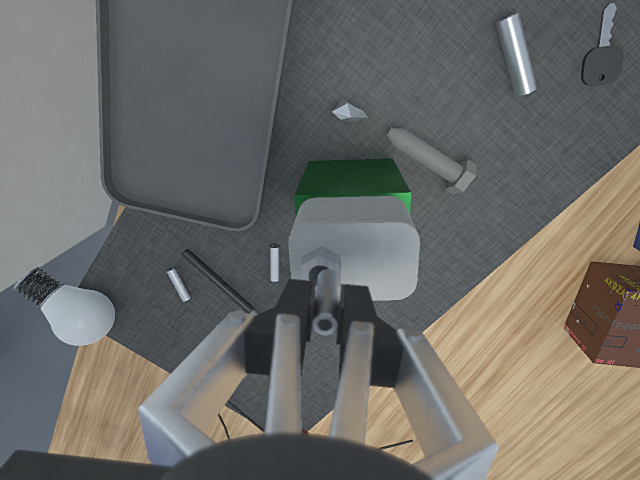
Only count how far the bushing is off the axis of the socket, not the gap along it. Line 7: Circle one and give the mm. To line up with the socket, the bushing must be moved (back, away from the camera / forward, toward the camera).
Back, away from the camera, 5.2 mm
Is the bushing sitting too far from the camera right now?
No
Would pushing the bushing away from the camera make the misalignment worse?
No
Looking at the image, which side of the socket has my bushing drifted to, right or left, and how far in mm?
Right, 3.6 mm
